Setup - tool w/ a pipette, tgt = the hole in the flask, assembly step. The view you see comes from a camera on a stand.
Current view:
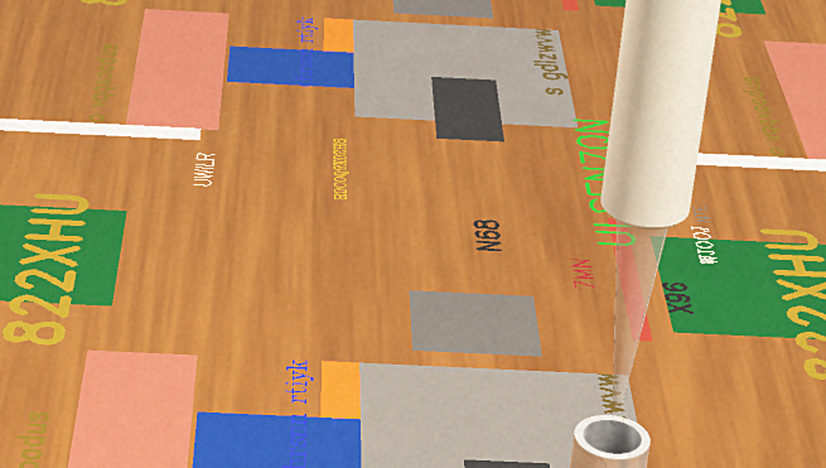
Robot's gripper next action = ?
It's lined up and straight, so push it straight in.
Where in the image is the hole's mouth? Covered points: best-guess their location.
(612, 436)
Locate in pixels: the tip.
(617, 401)
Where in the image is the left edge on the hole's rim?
(583, 432)
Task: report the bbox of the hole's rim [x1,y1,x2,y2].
[583, 419, 641, 453]
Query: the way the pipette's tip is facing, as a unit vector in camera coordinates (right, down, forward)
[-0.06, 0.88, 0.47]
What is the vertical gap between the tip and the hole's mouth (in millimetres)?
6.7 mm
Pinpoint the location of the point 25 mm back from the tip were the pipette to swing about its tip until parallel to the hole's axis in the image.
(637, 255)
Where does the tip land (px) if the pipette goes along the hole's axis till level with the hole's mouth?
(612, 438)
